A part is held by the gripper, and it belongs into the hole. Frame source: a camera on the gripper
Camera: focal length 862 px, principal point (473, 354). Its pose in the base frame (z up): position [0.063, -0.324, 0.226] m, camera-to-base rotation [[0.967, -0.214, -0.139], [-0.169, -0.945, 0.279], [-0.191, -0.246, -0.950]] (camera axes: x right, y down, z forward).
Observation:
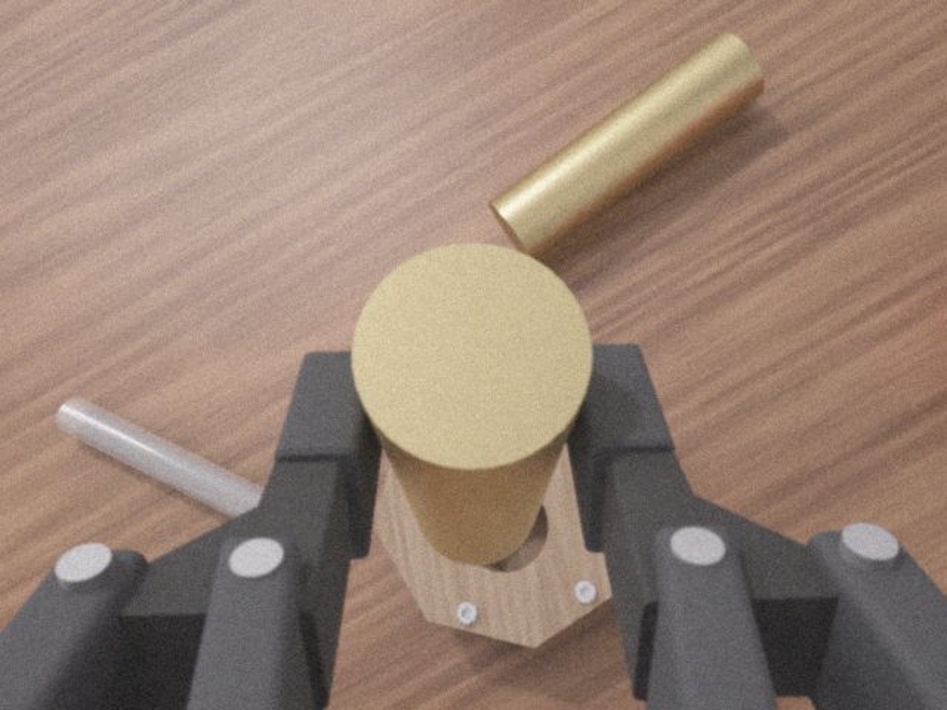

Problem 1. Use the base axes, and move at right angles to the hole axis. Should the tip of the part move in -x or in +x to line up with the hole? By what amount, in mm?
-x, 6.3 mm
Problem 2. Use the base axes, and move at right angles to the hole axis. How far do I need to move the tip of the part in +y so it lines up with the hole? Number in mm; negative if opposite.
0.9
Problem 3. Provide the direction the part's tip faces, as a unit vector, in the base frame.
[-0.20, -0.05, -0.98]
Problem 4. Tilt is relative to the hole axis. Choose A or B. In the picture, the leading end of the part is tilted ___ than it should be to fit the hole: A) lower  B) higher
A
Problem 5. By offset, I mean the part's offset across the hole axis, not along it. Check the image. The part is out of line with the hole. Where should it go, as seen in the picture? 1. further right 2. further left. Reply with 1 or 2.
2
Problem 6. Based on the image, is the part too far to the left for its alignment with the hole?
No
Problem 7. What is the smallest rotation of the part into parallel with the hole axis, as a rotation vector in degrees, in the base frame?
[3, -11, 0]
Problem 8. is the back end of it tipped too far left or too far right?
right
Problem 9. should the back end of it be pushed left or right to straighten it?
left
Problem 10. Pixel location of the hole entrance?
(502, 525)
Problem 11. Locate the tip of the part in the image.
(475, 503)
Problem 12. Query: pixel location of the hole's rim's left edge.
(458, 526)
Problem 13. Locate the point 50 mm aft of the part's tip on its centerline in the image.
(474, 446)
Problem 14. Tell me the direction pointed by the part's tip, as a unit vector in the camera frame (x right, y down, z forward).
[0.01, 0.33, 0.94]
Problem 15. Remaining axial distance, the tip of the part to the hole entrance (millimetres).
Can't tell exactly from nearly end-on: roughly 59 to 85 mm. A look from the side would help.
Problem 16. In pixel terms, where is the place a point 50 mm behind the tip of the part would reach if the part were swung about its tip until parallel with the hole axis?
(412, 476)
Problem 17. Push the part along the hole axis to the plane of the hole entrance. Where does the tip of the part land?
(524, 525)
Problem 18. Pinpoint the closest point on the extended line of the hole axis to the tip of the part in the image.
(445, 505)
